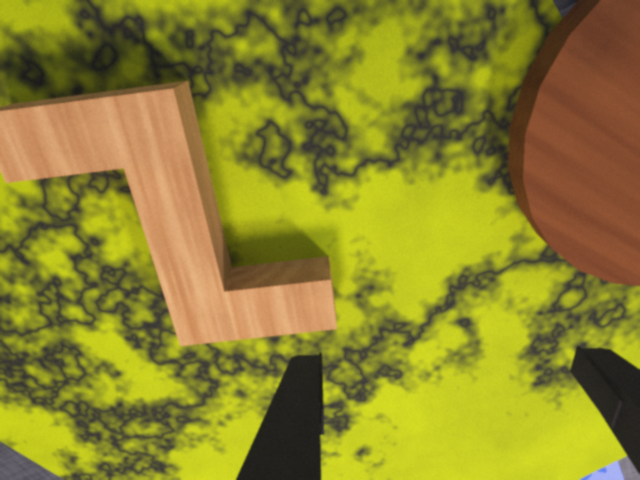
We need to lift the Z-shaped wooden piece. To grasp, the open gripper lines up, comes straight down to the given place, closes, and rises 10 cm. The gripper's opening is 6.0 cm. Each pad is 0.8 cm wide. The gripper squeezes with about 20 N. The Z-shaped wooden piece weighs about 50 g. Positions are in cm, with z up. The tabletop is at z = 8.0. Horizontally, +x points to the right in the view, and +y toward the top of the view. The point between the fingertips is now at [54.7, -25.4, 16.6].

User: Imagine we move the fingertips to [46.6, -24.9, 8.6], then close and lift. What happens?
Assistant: It's held firmly, and lifts cleanly.

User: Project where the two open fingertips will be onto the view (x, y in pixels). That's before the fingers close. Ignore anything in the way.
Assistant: [107, 217] and [262, 213]

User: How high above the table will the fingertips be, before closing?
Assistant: 0.6 cm

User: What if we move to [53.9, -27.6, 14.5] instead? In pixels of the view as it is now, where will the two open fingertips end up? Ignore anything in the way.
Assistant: [291, 375] and [490, 370]

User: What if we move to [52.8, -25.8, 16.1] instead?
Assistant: [244, 365] and [481, 359]
